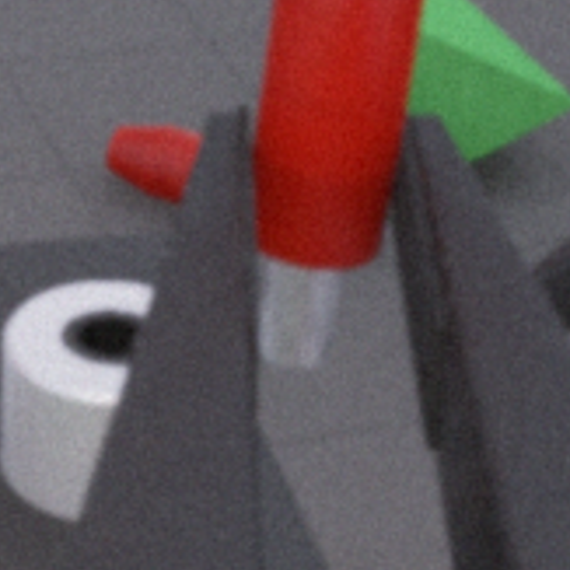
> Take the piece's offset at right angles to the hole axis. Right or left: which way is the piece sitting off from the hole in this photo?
right
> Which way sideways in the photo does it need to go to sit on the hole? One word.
left
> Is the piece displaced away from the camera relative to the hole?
No
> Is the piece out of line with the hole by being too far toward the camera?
Yes
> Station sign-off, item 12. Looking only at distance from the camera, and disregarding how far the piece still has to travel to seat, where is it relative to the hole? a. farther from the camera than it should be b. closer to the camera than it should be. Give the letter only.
b
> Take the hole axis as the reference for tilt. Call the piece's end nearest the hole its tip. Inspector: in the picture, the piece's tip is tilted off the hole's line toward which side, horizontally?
Left
